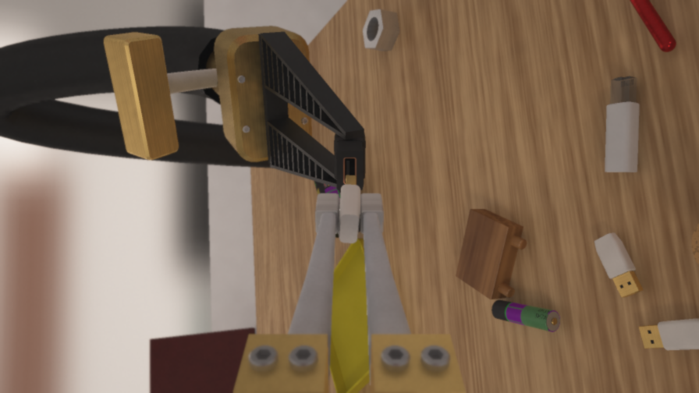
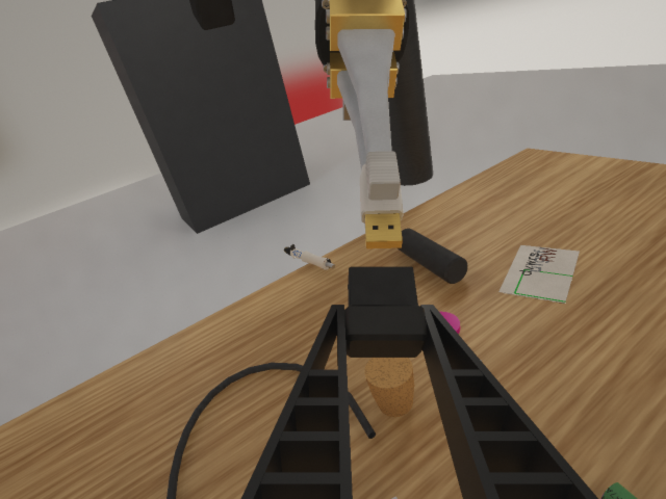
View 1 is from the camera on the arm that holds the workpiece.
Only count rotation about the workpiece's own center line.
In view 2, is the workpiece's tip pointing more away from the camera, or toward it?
toward

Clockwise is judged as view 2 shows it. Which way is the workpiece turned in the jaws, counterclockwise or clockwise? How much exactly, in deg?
counterclockwise, 4°
